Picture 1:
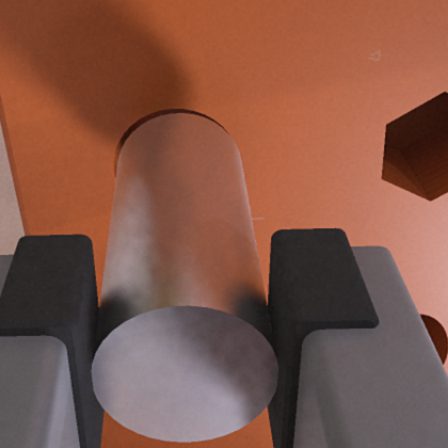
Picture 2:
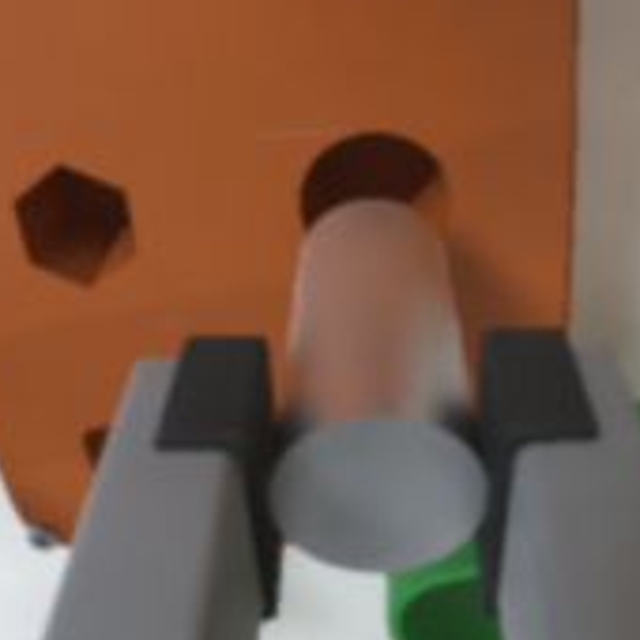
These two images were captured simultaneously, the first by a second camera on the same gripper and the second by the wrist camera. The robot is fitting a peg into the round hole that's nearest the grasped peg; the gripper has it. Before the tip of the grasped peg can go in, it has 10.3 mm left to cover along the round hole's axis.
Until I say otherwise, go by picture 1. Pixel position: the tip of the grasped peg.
(179, 170)

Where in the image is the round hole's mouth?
(176, 166)

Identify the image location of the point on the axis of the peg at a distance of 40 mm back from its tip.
(183, 337)

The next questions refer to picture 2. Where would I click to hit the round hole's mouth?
(375, 204)

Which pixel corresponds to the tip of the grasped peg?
(372, 266)

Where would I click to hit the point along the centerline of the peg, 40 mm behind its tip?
(377, 456)

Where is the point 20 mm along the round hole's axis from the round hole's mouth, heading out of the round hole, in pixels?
(377, 269)

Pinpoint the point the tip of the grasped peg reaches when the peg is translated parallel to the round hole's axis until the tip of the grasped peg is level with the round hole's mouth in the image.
(372, 233)

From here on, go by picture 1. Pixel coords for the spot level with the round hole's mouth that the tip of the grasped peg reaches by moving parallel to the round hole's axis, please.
(178, 142)

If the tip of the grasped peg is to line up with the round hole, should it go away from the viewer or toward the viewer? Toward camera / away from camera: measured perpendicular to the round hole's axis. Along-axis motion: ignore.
away

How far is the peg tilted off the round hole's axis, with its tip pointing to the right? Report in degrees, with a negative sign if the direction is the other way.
0.0
